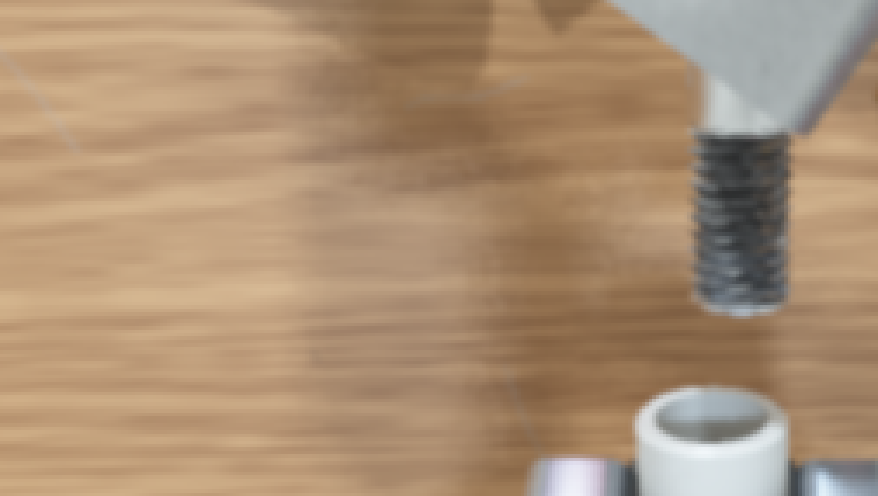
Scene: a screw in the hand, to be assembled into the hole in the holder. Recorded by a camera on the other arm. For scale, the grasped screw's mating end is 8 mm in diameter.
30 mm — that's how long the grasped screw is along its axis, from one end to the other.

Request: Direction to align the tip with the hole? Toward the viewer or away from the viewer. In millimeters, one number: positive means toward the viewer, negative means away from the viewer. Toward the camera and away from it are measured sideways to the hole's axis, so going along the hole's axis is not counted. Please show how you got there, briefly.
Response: Tip at [740, 299], hole at [711, 417]
Gap along the axis ≈ 8.8 mm
Pushed straight in, it lands at [741, 402]
Its miss has a component of 14.9 px away from the viewer
Scale that way ≈ 5.42 px/mm
Offset = 14.9 / 5.42 = 2.7 mm
=> 2.7
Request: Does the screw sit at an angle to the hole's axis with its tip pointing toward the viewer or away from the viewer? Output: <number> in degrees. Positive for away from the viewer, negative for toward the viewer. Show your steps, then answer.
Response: If it were straight, the screw would be seen about 69° from end-on
It's seen about 71° from end-on
Its tail end leans 71 - 69 = 2° away from the viewer, so its tip points toward the viewer
=> -2
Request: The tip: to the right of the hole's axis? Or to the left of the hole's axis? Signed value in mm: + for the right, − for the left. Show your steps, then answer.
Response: Tip at [740, 299], hole at [711, 417]
Gap along the axis ≈ 8.8 mm
Pushed straight in, it lands at [741, 402]
Its miss has a component of 29.6 px to the right
Scale that way ≈ 12.51 px/mm
Offset = 29.6 / 12.51 = 2.4 mm
=> 2.4
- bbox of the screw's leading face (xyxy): [691, 284, 789, 316]
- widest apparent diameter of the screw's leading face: 98 px
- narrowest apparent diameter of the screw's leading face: 31 px
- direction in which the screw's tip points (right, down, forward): [-0.01, 0.90, 0.43]
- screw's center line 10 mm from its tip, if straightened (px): [739, 174]
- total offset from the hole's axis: 3.6 mm
